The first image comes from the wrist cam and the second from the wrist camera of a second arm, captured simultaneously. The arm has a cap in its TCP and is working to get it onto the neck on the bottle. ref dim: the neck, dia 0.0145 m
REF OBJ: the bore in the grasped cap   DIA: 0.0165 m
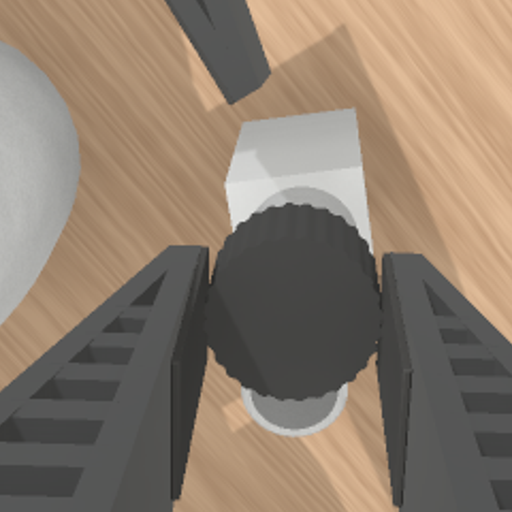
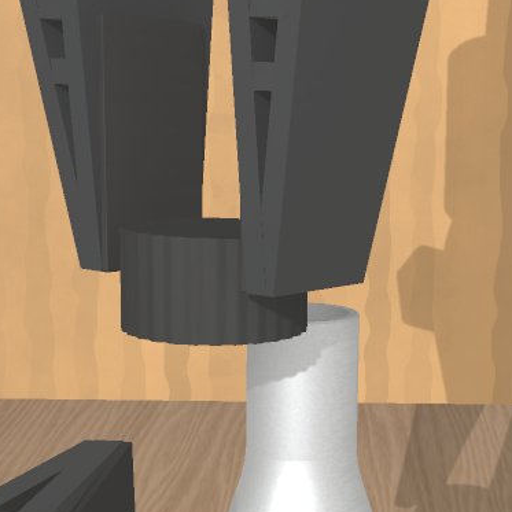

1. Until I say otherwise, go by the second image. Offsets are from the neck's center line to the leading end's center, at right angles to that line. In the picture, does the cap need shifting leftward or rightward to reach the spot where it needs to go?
It needs shifting rightward.
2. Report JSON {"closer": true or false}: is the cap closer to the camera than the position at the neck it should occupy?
{"closer": true}
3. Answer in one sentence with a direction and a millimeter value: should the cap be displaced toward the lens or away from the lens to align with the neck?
It should be displaced 12 mm away from the lens.
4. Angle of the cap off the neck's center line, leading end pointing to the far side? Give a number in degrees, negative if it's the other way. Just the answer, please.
0
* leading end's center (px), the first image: [295, 280]
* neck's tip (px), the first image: [294, 390]
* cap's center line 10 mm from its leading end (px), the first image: [293, 313]
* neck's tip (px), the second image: [303, 311]
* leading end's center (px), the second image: [215, 327]
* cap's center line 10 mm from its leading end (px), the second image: [215, 244]
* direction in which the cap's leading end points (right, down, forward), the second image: [-0.04, 0.98, 0.19]
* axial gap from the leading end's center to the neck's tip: 0 mm
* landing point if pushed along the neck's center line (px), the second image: [215, 328]
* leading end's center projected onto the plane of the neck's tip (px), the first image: [295, 280]
